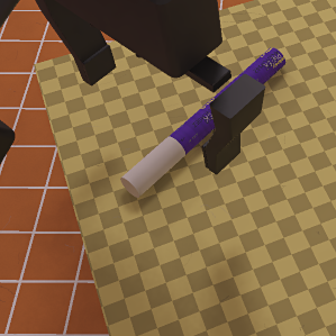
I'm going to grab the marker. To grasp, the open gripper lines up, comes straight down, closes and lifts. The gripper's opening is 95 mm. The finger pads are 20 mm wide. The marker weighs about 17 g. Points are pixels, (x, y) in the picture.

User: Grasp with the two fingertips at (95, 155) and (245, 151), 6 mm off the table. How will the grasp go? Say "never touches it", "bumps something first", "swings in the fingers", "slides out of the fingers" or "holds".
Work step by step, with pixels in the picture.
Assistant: Way in: clear.
The fingers overlap it by 11 mm from their tips.
Width at the pads: 37 mm
Once gripped, the pads press on it head-on.
Weight: about 17 g
Center of mass: (208, 118), 33 mm horizontally from the middle of where it's gripped
The pads can hold that.
Answer: holds
